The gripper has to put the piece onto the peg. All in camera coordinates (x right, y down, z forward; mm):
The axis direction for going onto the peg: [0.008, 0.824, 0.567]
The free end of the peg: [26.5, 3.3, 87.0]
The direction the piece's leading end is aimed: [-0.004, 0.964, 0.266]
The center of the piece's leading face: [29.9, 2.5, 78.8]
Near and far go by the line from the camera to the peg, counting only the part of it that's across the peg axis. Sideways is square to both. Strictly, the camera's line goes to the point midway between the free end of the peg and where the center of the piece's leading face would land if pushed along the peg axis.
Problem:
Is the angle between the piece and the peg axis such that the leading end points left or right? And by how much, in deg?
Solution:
7 degrees right
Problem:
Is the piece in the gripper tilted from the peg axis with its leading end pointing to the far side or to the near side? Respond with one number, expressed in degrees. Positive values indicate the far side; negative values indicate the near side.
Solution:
-18
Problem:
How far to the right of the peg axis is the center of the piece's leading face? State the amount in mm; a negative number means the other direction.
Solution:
5.6
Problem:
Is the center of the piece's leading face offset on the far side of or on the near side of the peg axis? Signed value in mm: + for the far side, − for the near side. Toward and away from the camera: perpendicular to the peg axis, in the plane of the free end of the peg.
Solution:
-4.5
